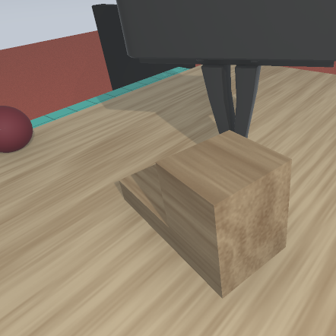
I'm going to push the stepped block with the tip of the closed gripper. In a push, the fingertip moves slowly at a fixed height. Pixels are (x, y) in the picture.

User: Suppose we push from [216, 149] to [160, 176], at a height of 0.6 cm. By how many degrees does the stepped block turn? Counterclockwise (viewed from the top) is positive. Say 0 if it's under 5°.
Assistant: 19
